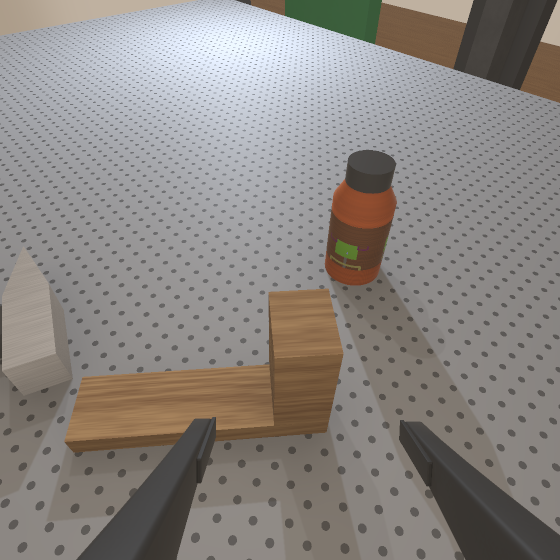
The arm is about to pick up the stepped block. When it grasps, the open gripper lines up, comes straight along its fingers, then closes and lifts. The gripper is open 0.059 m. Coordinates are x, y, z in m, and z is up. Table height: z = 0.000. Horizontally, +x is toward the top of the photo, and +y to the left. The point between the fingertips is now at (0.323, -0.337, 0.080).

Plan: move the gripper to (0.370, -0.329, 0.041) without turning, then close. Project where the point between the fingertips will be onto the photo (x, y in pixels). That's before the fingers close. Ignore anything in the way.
(281, 367)

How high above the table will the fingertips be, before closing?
0.041 m

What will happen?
It's held firmly, and lifts cleanly.

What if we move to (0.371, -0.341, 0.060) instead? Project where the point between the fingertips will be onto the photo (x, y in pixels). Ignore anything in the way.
(309, 343)

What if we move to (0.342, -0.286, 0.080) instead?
(158, 376)

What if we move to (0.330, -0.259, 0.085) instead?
(65, 399)

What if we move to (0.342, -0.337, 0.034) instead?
(299, 432)
